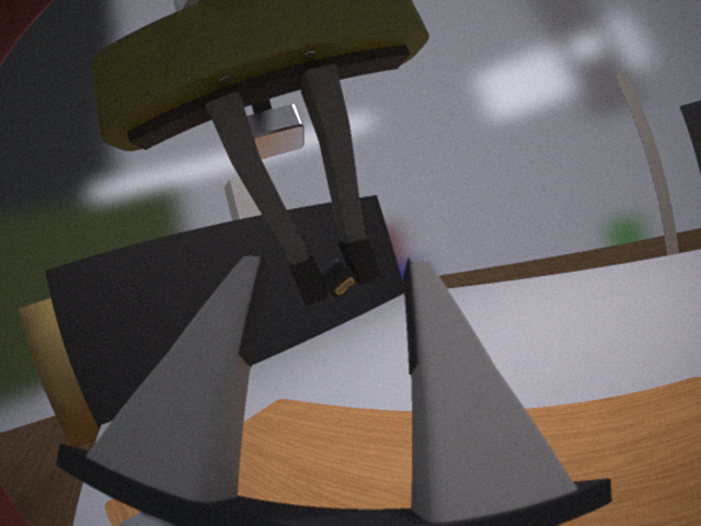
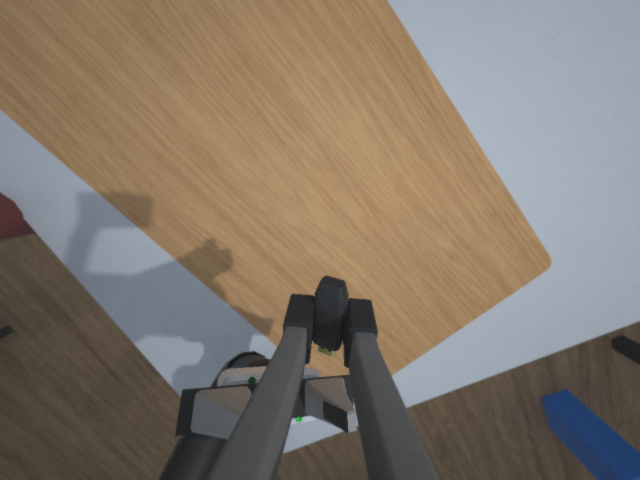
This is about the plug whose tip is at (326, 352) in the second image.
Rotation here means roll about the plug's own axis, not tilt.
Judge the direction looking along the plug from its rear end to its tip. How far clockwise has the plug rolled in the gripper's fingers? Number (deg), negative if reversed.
21
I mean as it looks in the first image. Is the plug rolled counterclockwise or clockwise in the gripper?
counterclockwise
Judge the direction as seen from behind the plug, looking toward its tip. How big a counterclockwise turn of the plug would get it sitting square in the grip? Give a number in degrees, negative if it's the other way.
21
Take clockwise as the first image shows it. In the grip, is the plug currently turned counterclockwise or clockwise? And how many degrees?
counterclockwise, 21 degrees
